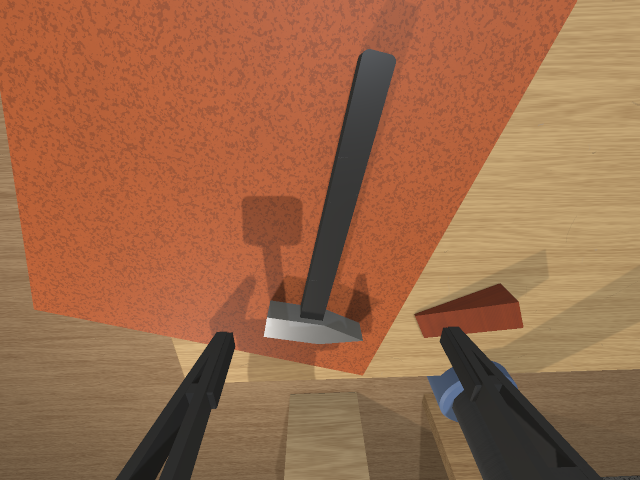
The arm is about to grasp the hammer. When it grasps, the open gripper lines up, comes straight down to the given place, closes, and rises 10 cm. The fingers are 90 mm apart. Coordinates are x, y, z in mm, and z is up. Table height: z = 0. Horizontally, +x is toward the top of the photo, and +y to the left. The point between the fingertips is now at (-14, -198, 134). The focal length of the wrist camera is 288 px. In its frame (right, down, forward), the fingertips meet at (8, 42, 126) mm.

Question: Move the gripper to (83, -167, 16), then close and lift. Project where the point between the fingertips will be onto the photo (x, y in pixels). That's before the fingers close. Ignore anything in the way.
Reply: (280, 89)

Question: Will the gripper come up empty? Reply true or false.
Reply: true

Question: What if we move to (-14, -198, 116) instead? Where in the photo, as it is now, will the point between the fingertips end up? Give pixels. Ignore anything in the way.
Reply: (335, 308)

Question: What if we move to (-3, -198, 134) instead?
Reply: (339, 316)

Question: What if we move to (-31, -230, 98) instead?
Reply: (388, 309)

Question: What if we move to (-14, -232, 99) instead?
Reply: (395, 287)

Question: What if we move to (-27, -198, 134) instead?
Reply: (337, 357)

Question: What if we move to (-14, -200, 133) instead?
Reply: (342, 335)

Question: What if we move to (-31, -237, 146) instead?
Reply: (430, 385)

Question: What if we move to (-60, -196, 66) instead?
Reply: (325, 312)
